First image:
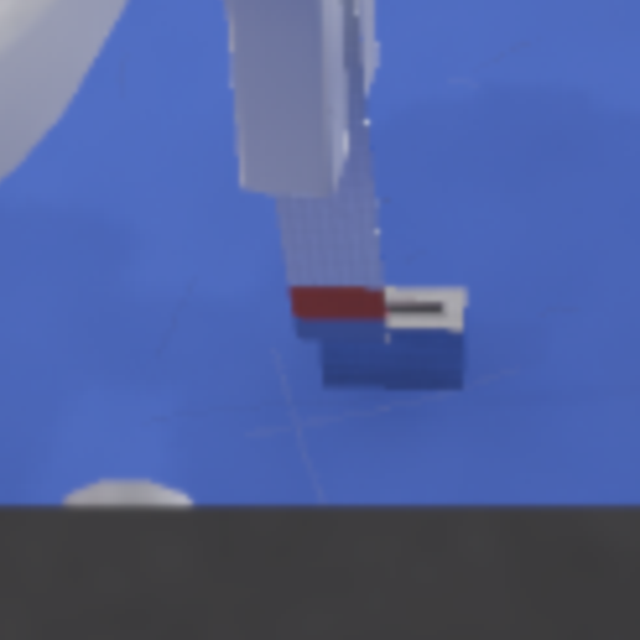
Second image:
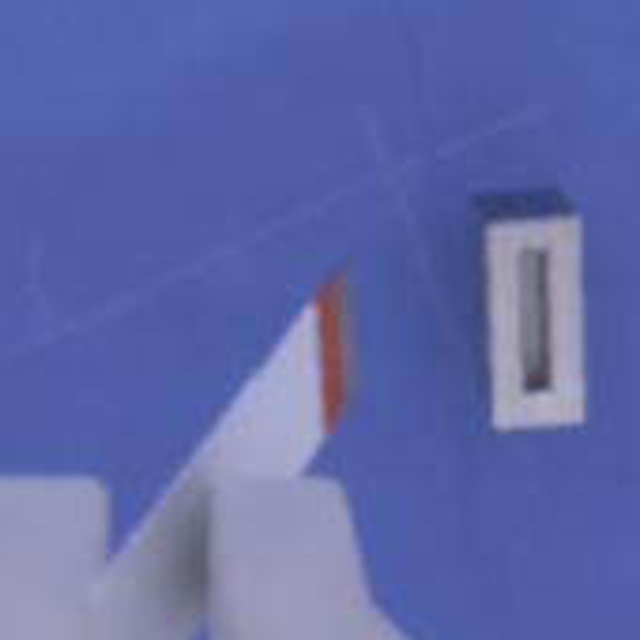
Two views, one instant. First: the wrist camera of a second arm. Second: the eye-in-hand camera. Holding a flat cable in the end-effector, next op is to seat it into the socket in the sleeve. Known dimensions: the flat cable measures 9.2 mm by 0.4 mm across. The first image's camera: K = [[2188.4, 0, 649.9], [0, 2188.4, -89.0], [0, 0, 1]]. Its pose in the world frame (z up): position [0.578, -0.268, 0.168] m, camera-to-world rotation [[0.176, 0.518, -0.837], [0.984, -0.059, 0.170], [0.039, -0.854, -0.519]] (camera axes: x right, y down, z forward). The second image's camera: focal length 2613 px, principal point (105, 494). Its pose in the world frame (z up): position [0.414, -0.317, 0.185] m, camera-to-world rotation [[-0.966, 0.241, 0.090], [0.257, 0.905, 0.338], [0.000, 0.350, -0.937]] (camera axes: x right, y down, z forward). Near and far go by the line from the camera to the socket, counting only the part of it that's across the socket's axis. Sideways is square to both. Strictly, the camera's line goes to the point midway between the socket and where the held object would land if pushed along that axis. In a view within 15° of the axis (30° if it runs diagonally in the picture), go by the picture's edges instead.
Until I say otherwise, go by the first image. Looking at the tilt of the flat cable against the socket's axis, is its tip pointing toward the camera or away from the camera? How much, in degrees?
away, 17°
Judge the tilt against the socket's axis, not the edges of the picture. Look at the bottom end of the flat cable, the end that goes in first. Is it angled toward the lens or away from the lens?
away
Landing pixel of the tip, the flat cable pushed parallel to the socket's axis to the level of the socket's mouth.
(345, 396)
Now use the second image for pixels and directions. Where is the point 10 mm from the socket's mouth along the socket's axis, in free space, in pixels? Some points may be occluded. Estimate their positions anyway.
(559, 367)
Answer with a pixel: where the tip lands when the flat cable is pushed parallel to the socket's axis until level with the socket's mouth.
(340, 292)
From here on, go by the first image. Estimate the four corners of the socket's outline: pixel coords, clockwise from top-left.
(345, 300), (443, 303), (442, 314), (343, 311)
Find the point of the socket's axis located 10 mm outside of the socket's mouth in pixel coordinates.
(391, 234)
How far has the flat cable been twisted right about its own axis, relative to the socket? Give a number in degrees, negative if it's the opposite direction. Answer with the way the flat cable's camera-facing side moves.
0
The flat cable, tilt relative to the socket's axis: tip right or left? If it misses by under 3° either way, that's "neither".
neither
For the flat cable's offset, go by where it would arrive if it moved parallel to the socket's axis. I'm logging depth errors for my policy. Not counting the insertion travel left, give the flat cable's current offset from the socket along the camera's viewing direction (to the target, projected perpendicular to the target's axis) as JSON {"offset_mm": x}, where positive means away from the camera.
{"offset_mm": -13.0}
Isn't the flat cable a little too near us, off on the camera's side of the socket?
Yes
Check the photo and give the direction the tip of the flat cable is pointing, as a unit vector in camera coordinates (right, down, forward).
[-0.04, 0.66, 0.75]
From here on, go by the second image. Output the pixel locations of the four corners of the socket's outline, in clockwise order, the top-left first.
(521, 253), (546, 251), (550, 394), (525, 396)
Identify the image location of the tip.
(350, 324)
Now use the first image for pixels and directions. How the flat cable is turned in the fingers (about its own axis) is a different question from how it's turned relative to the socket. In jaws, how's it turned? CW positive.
-5°
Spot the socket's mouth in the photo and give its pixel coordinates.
(393, 307)
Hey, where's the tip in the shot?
(342, 338)
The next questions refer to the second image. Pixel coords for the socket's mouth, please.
(535, 324)
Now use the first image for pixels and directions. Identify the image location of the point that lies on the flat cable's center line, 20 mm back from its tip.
(329, 228)
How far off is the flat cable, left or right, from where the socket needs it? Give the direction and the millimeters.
5.3 mm left
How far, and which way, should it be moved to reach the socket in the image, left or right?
5.3 mm right
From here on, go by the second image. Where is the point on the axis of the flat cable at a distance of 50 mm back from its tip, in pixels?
(140, 622)
